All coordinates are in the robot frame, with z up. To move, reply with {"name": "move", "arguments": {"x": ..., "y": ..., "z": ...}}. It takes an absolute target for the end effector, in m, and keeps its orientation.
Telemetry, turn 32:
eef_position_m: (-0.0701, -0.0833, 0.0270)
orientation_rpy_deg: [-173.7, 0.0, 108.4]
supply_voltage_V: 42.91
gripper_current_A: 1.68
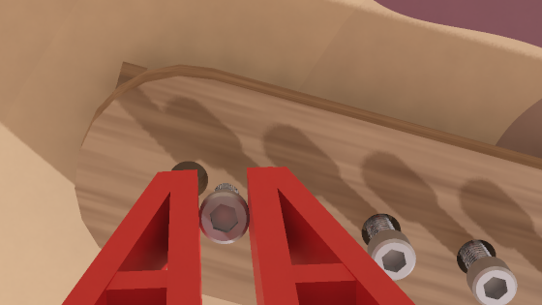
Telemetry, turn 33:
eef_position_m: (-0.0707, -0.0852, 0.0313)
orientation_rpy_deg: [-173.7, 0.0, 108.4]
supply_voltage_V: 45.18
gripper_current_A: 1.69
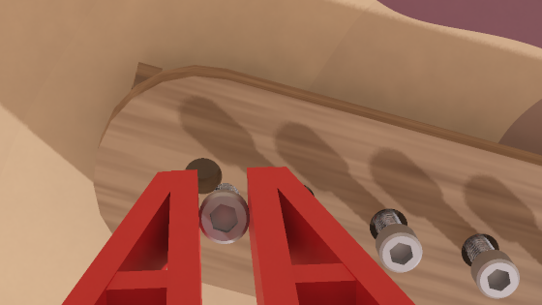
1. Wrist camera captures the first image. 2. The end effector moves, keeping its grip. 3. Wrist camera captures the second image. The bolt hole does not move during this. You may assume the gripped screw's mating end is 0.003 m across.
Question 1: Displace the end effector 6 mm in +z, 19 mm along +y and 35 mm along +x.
{"name": "move", "arguments": {"x": -0.0357, "y": -0.0662, "z": 0.0373}}

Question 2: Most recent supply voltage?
45.18 V

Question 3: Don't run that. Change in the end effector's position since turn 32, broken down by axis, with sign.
(-0.0006, -0.0019, 0.0043)
